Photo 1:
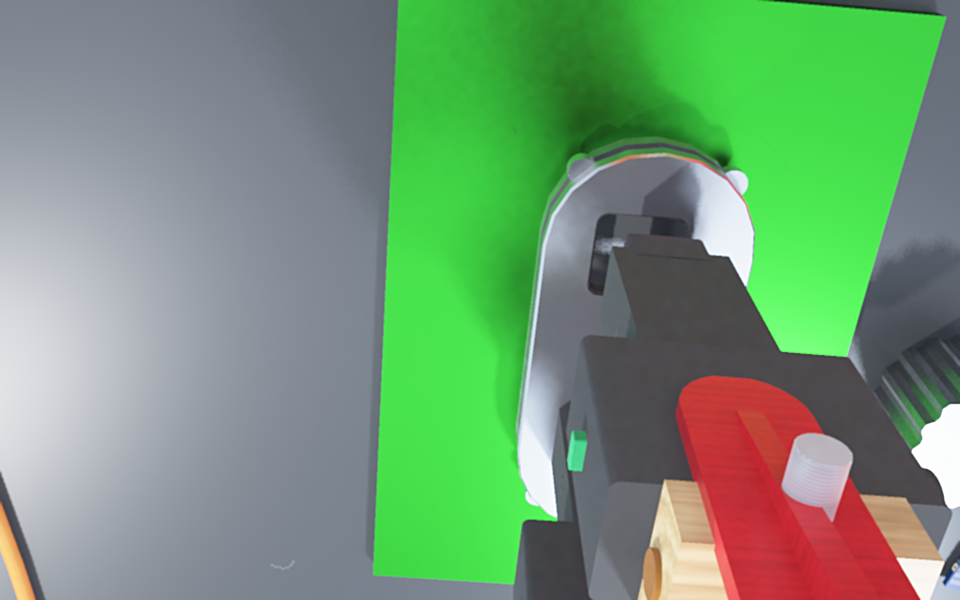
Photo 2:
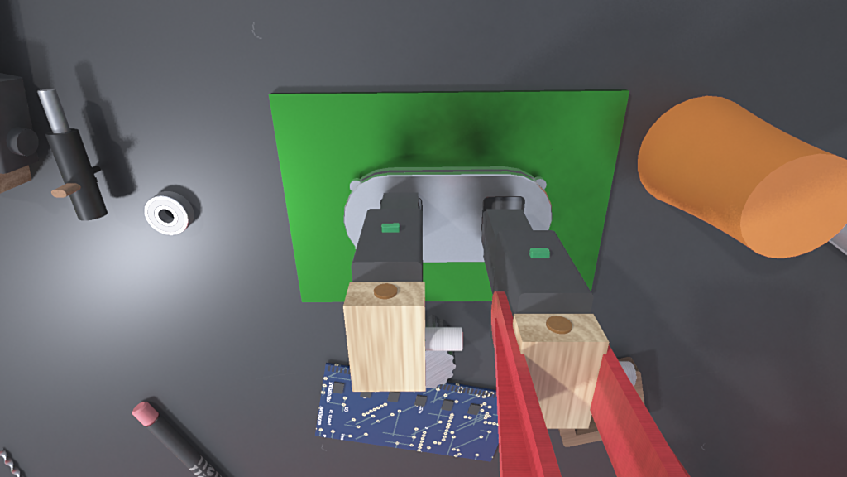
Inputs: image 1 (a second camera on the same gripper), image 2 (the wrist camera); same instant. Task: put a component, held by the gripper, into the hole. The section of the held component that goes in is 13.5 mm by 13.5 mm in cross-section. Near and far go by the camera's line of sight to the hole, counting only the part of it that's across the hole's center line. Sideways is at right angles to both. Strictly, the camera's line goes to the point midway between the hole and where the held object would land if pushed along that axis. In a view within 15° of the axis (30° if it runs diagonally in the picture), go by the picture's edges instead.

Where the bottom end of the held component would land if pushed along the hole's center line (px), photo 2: [498, 224]
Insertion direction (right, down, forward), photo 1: [0.00, -0.46, 0.89]
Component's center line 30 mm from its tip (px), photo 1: [691, 358]
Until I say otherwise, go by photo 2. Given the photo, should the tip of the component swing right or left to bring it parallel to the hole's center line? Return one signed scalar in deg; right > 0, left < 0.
0
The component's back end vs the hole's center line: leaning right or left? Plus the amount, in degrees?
0°
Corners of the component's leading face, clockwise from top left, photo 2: [483, 211], [518, 211], [515, 241], [481, 241]
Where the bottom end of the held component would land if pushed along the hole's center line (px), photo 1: [655, 265]
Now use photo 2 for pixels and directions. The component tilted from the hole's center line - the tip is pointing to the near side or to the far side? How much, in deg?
0°
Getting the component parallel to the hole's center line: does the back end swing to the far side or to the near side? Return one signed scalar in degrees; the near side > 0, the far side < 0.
0
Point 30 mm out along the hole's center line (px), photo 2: [517, 254]
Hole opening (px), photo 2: [502, 215]
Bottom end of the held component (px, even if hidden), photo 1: [657, 270]
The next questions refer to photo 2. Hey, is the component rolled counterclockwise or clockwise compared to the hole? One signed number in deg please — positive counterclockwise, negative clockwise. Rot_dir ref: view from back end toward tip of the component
-1
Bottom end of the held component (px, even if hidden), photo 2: [499, 226]
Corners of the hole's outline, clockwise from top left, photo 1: [600, 214], [687, 221], [672, 298], [588, 292]
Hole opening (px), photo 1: [637, 257]
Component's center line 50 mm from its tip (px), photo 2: [527, 303]
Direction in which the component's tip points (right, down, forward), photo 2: [0.00, -0.45, 0.89]
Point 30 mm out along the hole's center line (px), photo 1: [666, 343]
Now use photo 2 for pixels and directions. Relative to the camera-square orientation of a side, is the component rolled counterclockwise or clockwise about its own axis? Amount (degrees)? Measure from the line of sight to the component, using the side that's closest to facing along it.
Clockwise, 22°
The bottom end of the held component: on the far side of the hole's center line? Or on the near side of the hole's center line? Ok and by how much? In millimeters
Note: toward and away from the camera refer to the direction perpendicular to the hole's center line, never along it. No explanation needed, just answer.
Far side, 3 mm
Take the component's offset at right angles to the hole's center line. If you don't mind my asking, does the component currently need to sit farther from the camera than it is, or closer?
closer
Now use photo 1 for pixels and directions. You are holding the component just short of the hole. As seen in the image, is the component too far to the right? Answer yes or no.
Yes
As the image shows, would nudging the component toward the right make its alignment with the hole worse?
Yes
